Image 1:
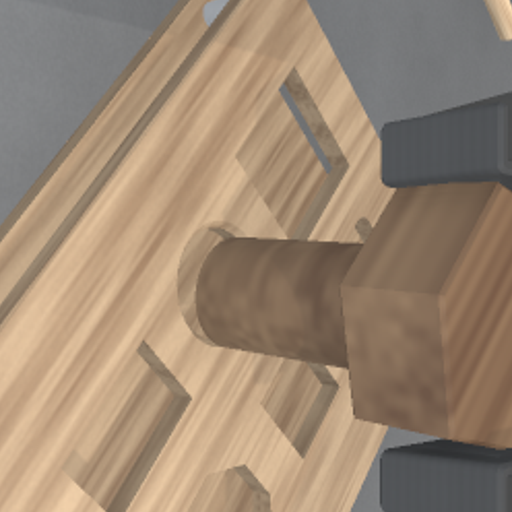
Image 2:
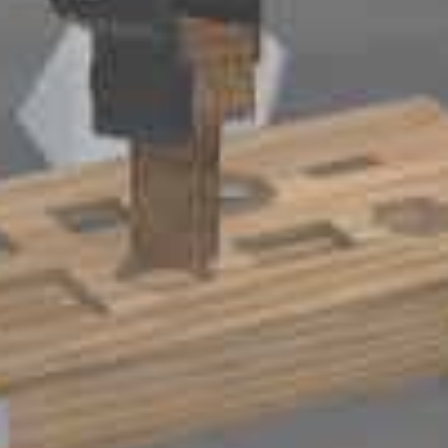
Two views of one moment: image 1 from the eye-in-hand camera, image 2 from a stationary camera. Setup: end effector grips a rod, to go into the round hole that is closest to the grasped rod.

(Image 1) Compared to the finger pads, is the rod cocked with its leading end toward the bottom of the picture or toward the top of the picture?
Up
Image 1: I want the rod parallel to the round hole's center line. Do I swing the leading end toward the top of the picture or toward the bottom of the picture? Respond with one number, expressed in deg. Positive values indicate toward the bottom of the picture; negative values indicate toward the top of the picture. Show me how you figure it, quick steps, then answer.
Leading end at (233, 292)
30 mm back along its center line: (402, 311)
If it were straight, that would be at (402, 293)
The difference has a component of 18.4 px toward the bottom of the picture
At about 7.37 px/mm, that's 18.4 / 7.37 = 2.5 mm
Its rear end leans asin(2.5 / 30) = 5° that way, so its leading end points toward the top of the picture
Answer: 5
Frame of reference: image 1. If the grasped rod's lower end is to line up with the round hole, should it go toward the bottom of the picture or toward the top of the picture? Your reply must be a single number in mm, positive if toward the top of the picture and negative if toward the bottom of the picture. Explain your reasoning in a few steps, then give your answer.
Leading end at (233, 292), round hole at (221, 283)
Gap along the axis ≈ 3.7 mm
Pushed straight in, it lands at (216, 292)
Its miss has a component of 8.6 px toward the bottom of the picture
Scale that way ≈ 6.07 px/mm
Offset = 8.6 / 6.07 = 1.4 mm
Answer: 1.4
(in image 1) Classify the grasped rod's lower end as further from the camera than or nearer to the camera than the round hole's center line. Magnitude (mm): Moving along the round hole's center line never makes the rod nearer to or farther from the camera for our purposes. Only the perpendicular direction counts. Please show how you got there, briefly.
Image 1: leading end at (233, 292), round hole at (221, 283)
Image 2: leading end at (173, 252), round hole at (165, 271)
Let g be the gap along the axis, d the offset away from image 1's camera, and s the offset downward in image 1
s ≈ 1.4 mm
In image 1 it looks 2.0 mm out along the axis: 0.75 g + 0.66 d = 2.0
In image 2 it looks 1.6 mm across the axis (right is positive): -0.94 d + 0.33 s = 1.6
Solving: g = 3.7 mm, d = -1.2 mm
Answer: Nearer, 1.2 mm
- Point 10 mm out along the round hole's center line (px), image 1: (269, 283)
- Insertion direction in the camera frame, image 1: [-0.67, -0.02, 0.74]
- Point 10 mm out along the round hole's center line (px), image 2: (165, 225)
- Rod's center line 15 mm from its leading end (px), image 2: (174, 180)
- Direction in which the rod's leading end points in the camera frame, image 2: [0.00, 0.99, 0.16]
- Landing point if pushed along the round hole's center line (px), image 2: (173, 269)
